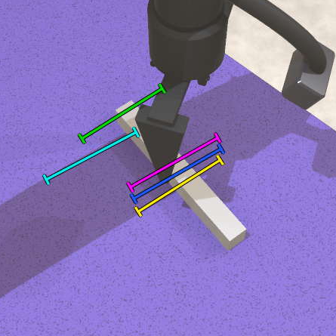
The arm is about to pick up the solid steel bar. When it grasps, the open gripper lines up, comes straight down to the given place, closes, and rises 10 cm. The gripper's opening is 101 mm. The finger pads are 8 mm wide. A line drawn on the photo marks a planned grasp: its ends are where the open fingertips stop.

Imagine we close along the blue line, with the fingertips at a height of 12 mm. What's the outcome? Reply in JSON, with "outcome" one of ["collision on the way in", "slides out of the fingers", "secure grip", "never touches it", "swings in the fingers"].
{"outcome": "secure grip"}
